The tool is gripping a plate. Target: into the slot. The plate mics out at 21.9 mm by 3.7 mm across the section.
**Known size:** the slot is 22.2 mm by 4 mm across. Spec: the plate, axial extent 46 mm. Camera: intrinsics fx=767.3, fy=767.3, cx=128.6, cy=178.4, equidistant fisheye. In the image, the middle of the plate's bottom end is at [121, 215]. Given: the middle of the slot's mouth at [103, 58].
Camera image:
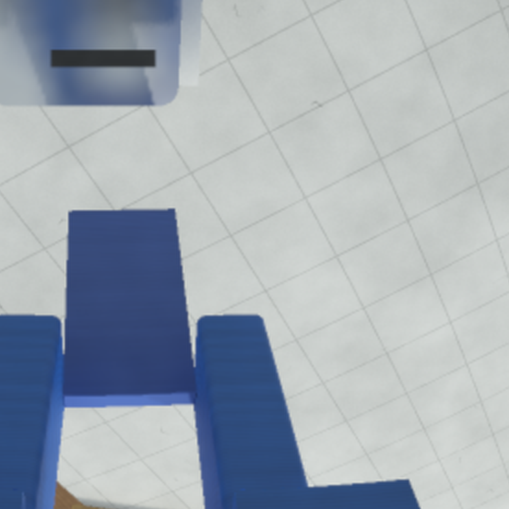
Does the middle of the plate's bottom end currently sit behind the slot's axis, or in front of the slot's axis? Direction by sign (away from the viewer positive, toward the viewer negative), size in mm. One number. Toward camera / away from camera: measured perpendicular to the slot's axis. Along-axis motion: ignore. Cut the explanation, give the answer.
+27.6
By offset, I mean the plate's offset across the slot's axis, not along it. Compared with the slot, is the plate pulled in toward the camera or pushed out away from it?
Pushed out
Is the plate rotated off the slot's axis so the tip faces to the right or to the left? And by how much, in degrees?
1° left
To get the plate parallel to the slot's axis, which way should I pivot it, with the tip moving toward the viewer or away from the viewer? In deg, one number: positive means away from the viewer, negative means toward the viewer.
+9
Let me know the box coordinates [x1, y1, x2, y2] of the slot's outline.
[50, 49, 156, 67]
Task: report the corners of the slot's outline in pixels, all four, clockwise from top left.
[50, 49], [156, 49], [155, 67], [50, 67]
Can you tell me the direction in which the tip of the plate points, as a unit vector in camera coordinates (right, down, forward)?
[-0.04, -0.63, 0.78]
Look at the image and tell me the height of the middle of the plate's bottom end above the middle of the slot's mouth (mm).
18.1
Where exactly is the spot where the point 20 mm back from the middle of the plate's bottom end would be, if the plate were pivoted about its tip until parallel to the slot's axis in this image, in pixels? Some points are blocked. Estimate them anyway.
[122, 273]
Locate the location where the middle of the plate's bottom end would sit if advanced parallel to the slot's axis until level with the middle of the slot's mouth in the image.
[121, 172]
